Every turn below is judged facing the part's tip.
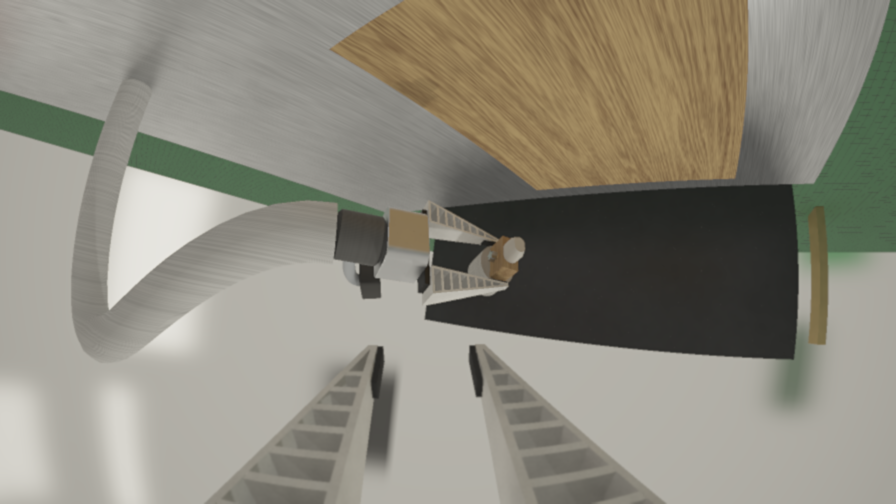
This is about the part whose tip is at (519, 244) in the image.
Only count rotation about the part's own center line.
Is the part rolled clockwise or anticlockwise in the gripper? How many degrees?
8 deg clockwise

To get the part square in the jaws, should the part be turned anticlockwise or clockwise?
Anticlockwise

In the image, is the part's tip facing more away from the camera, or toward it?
Toward
